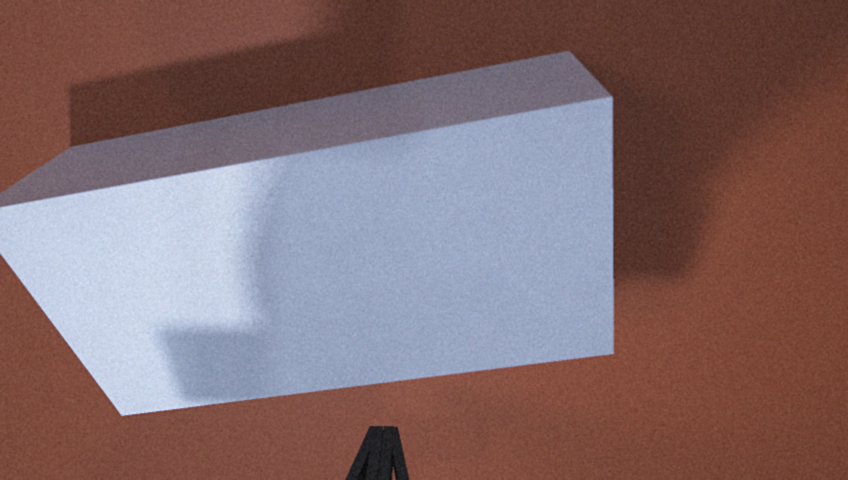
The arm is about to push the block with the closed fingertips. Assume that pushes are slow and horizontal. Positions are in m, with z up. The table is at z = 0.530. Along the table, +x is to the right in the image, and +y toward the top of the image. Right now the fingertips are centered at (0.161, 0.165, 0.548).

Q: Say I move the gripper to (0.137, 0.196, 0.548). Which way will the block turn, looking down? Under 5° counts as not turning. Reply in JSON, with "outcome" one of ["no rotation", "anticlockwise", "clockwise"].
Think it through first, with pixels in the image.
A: The push goes from (384, 432) to (246, 323).
In the image, it goes mostly left.
The center of mass is at (330, 245). Projected to the push's height, it's at (325, 261).
The push's line passes below the center of mass.
Pushing left, below the center of mass, turns it clockwise.
Answer: {"outcome": "clockwise"}

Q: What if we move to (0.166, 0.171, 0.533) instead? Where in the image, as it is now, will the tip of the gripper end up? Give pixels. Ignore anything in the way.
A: (406, 364)

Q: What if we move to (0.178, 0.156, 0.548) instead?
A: (460, 457)
